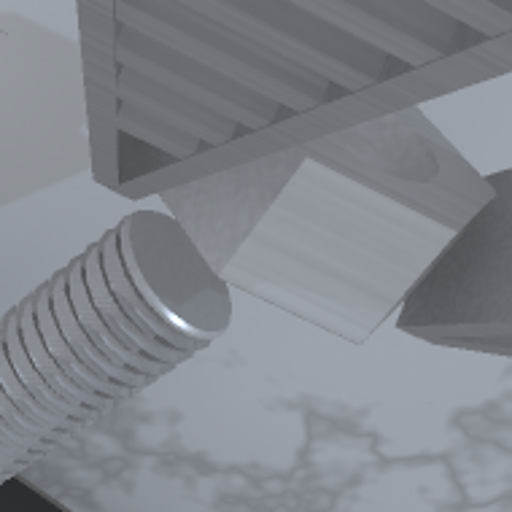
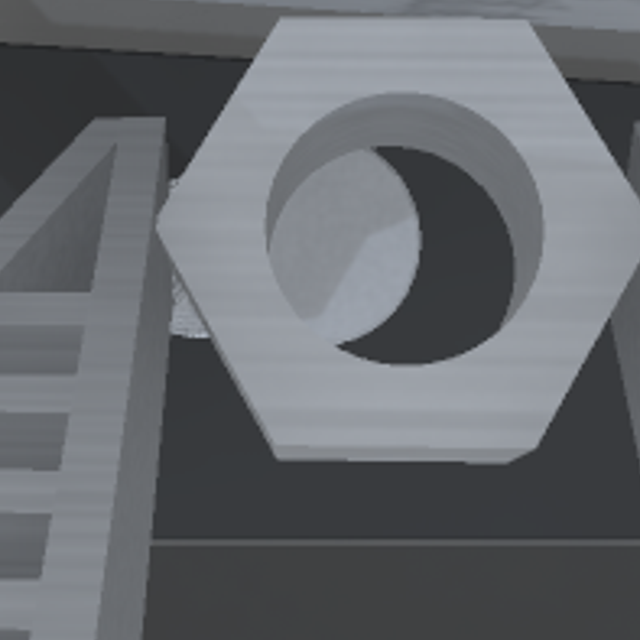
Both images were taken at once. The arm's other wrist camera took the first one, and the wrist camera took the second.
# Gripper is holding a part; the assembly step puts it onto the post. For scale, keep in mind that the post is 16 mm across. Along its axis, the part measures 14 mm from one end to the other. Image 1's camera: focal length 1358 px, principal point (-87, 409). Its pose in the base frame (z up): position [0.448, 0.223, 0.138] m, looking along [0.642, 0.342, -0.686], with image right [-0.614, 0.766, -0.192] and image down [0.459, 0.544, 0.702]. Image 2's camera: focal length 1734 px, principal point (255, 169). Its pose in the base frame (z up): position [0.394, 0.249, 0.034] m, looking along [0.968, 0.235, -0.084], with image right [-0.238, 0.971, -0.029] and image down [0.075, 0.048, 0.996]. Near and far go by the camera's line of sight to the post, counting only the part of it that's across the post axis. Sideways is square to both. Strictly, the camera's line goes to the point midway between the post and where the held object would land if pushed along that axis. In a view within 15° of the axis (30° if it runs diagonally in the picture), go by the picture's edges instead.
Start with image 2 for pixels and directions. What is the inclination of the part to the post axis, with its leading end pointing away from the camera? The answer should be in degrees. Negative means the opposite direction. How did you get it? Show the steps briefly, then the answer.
Leading end at (391, 265)
10 mm back along its center line: (400, 237)
If it were straight, that would be at (440, 262)
The difference has a component of 34.7 px closer to the camera
At about 15.7 px/mm, that's 34.7 / 15.7 = 2.2 mm
Its rear end leans asin(2.2 / 10) = 13° that way, so its leading end points farther from the camera
Final answer: 13
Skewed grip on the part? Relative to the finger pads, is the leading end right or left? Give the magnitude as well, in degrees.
0°
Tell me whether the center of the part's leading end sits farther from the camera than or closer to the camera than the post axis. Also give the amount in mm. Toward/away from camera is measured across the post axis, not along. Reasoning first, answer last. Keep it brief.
Image 2: leading end at (391, 265), post at (320, 238)
Image 1: leading end at (275, 238), post at (181, 270)
Let g be the gap along the axis, d the offset away from image 2's camera, and s the offset downward in image 2
s ≈ 2.4 mm
In image 2 it looks 4.4 mm out along the axis: 0.26 g + 0.96 d - 0.04 s = 4.4
In image 1 it looks 8.9 mm out along the axis: 0.88 g + 0.28 d - 0.38 s = 8.9
Solving: g = 10.6 mm, d = 1.8 mm
Final answer: farther, 1.8 mm
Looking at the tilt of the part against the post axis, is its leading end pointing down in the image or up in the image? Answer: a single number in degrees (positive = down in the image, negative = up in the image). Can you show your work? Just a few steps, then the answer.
Leading end at (391, 265)
10 mm back along its center line: (400, 237)
If it were straight, that would be at (440, 262)
The difference has a component of 28.4 px up in the image
At about 16.49 px/mm, that's 28.4 / 16.49 = 1.7 mm
Its rear end leans asin(1.7 / 10) = 10° that way, so its leading end points down in the image
Final answer: 10
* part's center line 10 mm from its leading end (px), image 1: (338, 155)
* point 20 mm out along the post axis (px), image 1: (339, 154)
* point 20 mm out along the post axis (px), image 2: (405, 226)
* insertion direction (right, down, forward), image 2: [-0.22, 0.08, 0.97]
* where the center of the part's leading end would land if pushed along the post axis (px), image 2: (348, 269)
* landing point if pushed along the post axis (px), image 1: (195, 295)
